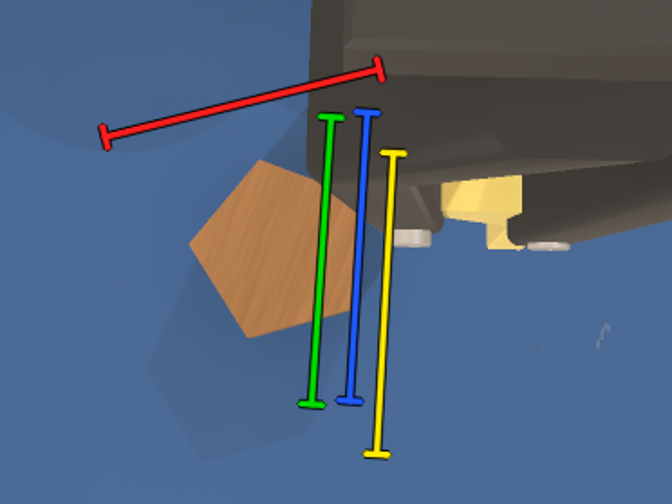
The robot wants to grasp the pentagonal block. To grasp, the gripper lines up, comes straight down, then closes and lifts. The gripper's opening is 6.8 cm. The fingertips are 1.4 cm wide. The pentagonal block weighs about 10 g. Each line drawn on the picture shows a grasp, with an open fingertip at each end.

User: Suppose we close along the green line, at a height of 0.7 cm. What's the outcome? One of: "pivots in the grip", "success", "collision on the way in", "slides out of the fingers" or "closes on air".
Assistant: success
